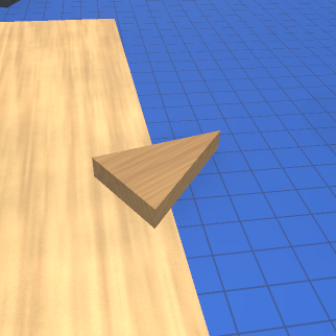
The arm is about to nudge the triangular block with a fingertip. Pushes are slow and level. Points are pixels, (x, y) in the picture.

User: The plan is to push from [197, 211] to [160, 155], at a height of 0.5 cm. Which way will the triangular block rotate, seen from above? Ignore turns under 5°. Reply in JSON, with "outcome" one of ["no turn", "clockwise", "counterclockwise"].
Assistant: {"outcome": "counterclockwise"}
